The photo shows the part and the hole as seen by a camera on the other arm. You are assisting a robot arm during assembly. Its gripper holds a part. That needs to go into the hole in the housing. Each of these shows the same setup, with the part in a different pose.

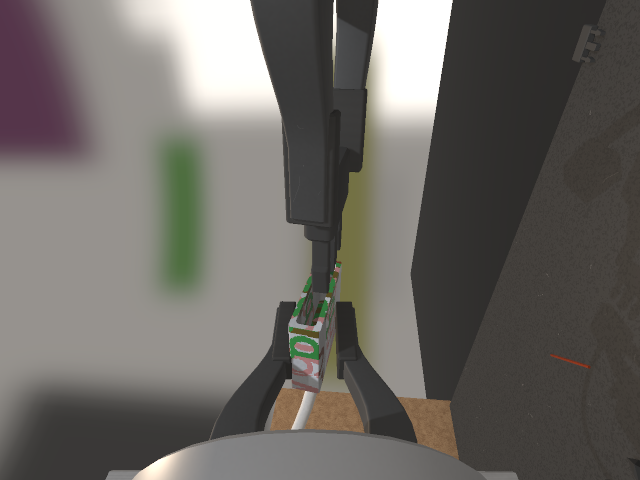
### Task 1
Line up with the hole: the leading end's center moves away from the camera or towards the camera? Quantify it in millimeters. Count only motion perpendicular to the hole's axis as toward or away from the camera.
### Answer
Towards, 3 mm
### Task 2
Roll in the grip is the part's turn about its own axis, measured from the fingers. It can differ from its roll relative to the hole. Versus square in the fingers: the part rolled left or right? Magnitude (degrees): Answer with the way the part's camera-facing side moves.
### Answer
Right, 4 deg
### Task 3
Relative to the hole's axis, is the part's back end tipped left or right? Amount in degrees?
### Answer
0 deg
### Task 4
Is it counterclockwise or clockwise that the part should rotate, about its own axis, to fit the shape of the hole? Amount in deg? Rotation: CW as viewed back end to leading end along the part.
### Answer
Clockwise, 2 deg
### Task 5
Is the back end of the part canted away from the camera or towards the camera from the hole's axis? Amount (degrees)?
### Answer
Away, 2 deg
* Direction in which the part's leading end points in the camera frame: [-0.01, 0.87, 0.49]

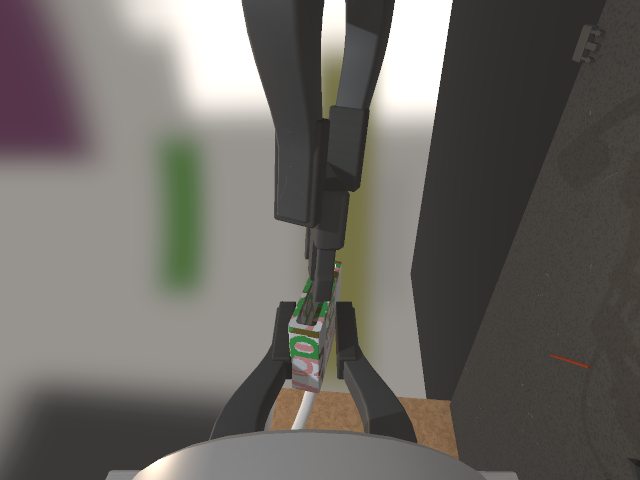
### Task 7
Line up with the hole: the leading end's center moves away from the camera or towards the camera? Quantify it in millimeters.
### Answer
Towards, 3 mm
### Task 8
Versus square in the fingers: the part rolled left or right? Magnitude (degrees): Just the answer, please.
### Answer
Right, 32 deg
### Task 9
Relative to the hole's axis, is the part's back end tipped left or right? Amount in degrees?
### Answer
Right, 4 deg
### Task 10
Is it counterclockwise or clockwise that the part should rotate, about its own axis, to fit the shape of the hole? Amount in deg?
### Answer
Clockwise, 22 deg
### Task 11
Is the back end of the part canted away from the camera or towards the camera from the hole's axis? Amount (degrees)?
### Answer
Away, 5 deg
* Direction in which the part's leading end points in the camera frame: [-0.07, 0.89, 0.45]

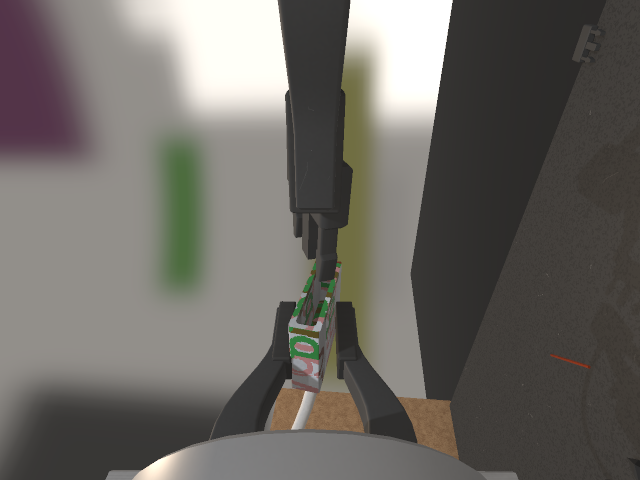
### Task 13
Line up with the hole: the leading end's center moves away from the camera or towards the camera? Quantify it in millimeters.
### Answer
Towards, 3 mm
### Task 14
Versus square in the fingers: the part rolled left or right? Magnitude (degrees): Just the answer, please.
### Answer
Right, 19 deg
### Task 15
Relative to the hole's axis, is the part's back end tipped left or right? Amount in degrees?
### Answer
Right, 2 deg
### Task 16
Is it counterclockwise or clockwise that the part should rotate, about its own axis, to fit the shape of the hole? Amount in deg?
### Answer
Clockwise, 32 deg
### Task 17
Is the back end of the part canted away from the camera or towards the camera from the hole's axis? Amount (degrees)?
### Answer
Towards, 1 deg
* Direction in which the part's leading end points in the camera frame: [-0.04, 0.85, 0.53]

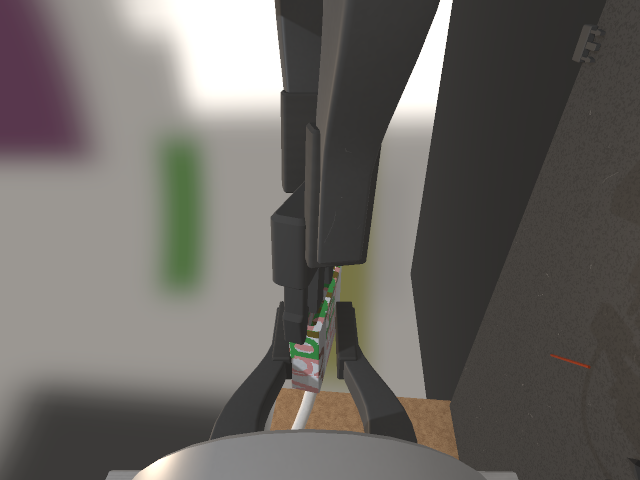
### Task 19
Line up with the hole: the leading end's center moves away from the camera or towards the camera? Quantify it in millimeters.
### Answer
Away, 17 mm
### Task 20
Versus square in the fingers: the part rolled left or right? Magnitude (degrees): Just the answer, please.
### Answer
Left, 29 deg
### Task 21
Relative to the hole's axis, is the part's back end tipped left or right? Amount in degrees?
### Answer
Right, 2 deg
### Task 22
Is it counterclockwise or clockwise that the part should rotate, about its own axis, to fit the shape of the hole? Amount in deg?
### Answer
Counterclockwise, 3 deg
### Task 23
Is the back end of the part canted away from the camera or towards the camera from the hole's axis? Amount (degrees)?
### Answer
Away, 1 deg
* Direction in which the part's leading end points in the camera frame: [-0.04, 0.86, 0.51]

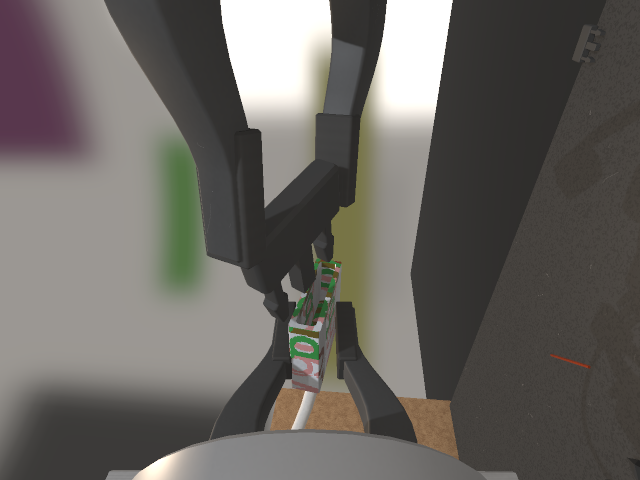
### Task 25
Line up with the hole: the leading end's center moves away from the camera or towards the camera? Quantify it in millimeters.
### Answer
Away, 4 mm
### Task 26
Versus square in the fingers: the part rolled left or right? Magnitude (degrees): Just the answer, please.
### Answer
Left, 2 deg
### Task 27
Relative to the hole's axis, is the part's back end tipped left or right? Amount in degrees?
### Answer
Left, 4 deg
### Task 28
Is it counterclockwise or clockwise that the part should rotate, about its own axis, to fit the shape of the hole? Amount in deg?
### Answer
Counterclockwise, 20 deg
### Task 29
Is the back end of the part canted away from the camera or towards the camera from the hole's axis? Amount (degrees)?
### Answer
Towards, 16 deg
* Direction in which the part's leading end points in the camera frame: [0.06, 0.67, 0.74]

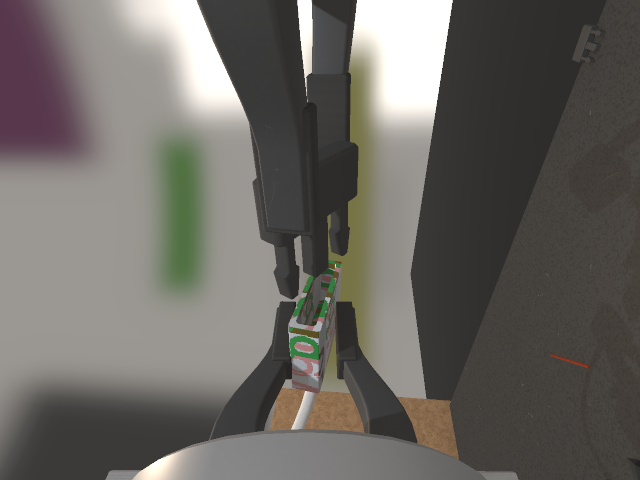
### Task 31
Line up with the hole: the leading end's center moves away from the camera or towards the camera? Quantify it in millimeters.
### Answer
Away, 4 mm
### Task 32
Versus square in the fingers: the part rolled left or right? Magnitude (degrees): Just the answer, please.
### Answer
Left, 24 deg
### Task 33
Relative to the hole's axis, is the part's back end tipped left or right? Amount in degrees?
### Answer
Left, 2 deg
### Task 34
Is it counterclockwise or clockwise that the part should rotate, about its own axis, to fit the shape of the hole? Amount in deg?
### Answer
Counterclockwise, 24 deg
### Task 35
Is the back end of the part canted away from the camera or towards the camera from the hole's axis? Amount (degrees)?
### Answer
Towards, 1 deg
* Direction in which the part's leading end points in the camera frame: [0.03, 0.84, 0.54]

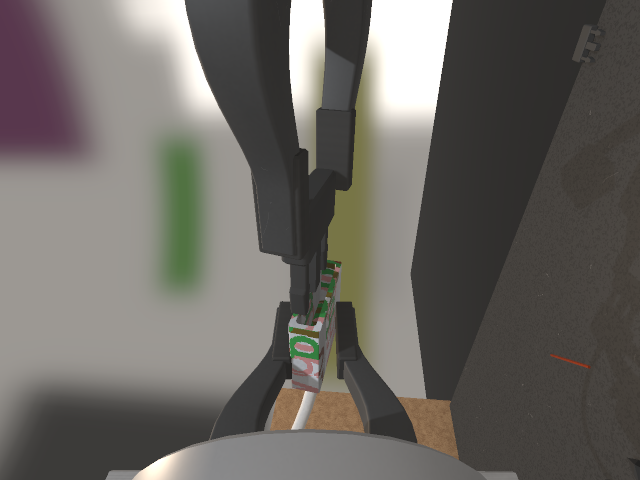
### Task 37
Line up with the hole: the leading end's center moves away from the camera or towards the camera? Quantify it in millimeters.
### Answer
0 mm
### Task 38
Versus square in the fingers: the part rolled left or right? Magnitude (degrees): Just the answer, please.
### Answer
Right, 5 deg
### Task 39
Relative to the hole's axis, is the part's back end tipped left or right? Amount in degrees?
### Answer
Right, 1 deg
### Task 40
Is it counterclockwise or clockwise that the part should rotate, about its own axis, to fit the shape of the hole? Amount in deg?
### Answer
0 deg
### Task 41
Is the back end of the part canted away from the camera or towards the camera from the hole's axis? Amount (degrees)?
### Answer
Away, 3 deg
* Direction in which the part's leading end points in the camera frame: [-0.02, 0.88, 0.48]
